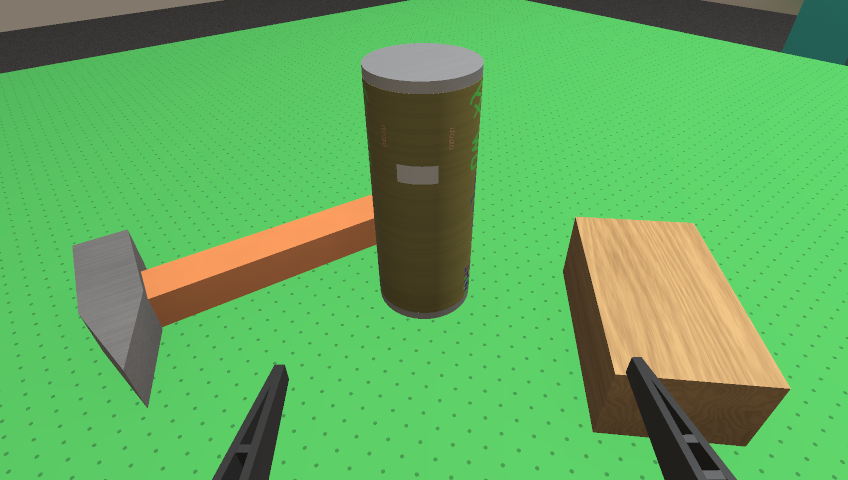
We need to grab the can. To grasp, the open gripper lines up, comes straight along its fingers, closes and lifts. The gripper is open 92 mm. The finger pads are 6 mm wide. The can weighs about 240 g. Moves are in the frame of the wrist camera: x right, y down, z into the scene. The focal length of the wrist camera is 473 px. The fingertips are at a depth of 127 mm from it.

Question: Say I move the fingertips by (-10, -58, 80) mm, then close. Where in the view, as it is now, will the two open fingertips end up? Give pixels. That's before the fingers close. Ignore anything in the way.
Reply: (315, 188) and (525, 185)

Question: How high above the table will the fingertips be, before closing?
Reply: 89 mm

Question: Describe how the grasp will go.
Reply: The fingers miss it, and close on air.

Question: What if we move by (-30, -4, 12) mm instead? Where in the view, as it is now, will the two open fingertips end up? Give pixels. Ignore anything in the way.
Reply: (196, 346) and (508, 340)

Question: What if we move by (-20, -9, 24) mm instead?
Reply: (246, 322) and (534, 316)
